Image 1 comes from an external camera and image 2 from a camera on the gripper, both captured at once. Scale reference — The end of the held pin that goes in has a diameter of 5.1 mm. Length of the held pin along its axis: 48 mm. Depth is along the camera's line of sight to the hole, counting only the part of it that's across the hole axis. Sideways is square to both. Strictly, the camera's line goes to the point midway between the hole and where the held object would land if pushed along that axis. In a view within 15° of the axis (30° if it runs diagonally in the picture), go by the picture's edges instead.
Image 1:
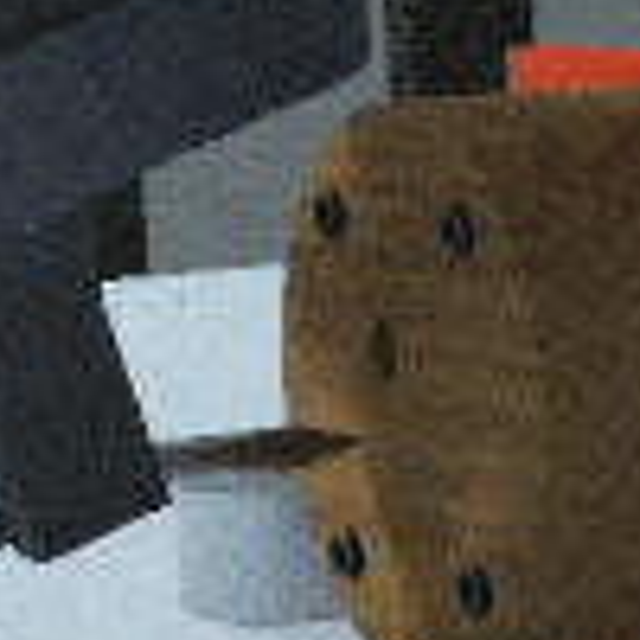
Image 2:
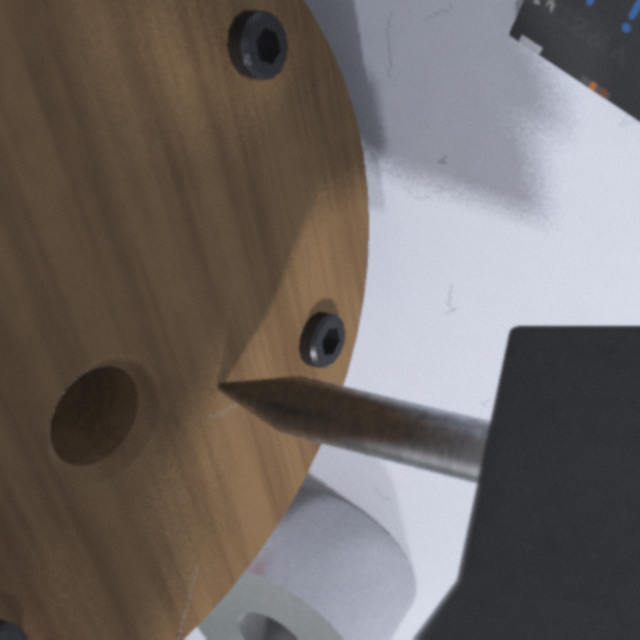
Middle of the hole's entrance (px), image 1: [377, 351]
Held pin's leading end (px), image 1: [361, 440]
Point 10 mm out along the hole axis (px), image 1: [296, 360]
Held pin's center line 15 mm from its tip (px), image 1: [240, 454]
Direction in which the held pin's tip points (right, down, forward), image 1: [0.87, -0.09, 0.48]
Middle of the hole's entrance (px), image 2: [108, 418]
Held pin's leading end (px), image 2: [220, 386]
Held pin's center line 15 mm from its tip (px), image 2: [363, 422]
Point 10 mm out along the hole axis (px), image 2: [214, 447]
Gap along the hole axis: 0.2 mm
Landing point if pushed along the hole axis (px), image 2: [219, 386]
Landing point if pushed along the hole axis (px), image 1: [362, 440]
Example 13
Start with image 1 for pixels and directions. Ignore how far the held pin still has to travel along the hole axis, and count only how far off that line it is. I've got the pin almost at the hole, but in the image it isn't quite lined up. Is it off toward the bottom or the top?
bottom
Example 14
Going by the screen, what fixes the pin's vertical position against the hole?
Bring it higher
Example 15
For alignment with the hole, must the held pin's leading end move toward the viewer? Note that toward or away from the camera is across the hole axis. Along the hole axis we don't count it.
Yes
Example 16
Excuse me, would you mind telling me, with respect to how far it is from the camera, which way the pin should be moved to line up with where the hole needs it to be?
Nearer the camera
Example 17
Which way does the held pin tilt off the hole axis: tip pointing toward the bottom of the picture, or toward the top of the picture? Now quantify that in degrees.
0.0 degrees
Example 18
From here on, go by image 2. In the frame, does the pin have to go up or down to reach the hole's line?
It has to go down in the frame.
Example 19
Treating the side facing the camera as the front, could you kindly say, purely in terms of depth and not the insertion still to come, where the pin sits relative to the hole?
Behind it
